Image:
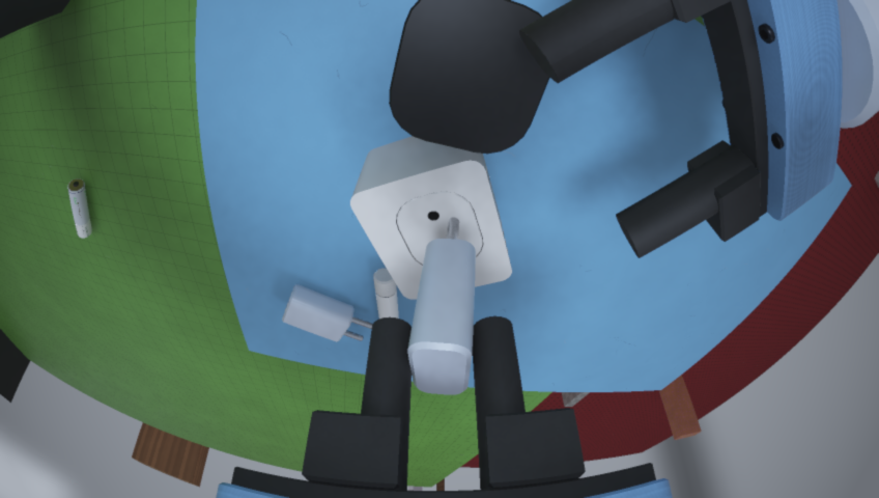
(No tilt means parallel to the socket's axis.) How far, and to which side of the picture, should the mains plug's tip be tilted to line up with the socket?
6° to the left
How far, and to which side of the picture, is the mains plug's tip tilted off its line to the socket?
6° to the right
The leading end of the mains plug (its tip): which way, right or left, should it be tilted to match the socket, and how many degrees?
Left, 6°
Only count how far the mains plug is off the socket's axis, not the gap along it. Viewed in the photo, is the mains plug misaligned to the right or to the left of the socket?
Right
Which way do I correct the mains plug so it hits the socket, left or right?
left
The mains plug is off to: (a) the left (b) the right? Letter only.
b
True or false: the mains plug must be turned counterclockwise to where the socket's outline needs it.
True
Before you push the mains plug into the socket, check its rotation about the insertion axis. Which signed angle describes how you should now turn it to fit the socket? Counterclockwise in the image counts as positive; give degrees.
+17°
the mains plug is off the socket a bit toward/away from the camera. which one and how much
away, 1.3 mm
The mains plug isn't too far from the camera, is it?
Yes, it is.
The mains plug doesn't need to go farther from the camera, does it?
No, it doesn't.
